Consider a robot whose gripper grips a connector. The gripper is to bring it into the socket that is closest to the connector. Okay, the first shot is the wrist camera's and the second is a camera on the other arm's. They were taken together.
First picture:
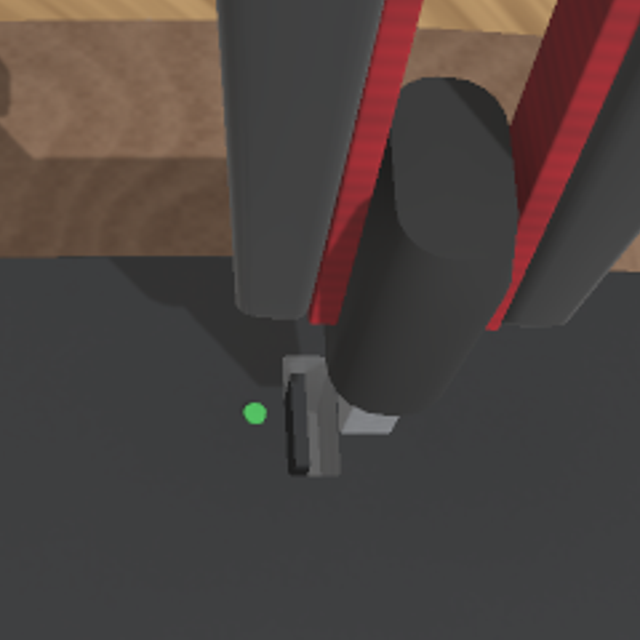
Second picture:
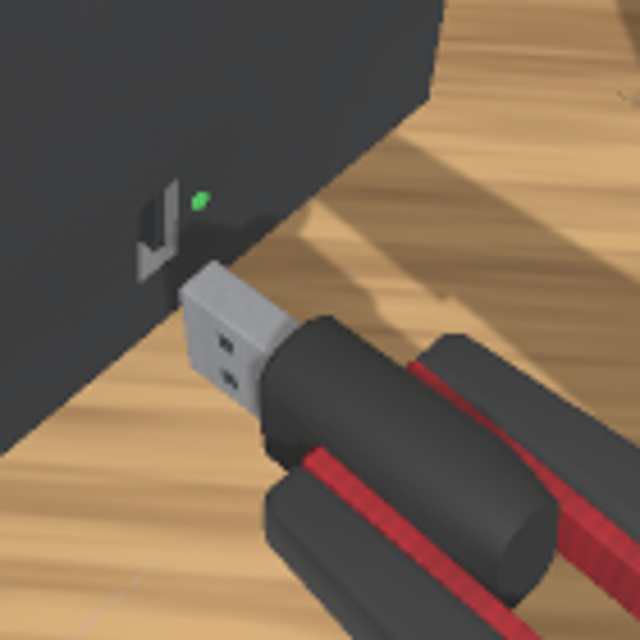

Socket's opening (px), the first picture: (311, 415)
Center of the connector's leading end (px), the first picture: (361, 368)
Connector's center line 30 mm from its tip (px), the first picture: (428, 221)
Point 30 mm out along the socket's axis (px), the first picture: (358, 240)
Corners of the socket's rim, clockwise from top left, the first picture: (281, 356), (332, 356), (340, 476), (288, 475)
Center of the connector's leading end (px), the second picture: (200, 313)
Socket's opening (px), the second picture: (158, 231)
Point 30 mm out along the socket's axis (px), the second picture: (397, 435)
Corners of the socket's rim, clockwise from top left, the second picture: (140, 209), (178, 178), (176, 252), (140, 282)
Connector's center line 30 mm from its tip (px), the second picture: (450, 500)
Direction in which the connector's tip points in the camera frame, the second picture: [-0.70, -0.52, 0.49]
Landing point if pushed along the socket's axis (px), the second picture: (132, 254)
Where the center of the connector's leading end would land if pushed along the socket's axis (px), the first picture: (347, 413)
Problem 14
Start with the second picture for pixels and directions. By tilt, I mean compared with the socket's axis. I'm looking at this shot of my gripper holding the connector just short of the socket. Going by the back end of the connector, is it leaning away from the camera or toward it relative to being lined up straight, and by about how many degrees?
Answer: Toward the camera, 7.0°
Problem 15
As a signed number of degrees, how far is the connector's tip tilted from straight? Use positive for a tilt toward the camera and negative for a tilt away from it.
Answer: -7.0°
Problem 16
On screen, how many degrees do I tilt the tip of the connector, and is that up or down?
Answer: 3.5°, up
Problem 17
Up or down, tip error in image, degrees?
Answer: Down 3.5°
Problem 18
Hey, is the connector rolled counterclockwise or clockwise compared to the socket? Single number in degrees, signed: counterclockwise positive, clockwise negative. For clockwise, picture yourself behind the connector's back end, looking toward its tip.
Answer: -0.3
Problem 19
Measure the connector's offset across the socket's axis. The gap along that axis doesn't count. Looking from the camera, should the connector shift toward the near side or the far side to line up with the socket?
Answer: Far side
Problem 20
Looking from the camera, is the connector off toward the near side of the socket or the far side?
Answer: Near side
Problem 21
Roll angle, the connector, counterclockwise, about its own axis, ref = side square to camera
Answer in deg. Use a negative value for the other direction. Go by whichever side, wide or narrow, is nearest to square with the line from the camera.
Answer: -26.3
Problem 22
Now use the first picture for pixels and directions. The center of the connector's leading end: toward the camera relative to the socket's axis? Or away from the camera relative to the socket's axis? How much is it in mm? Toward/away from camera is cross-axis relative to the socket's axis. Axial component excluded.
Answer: Away, 1.3 mm
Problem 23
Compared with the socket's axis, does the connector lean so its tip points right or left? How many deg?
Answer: Left, 2.2°
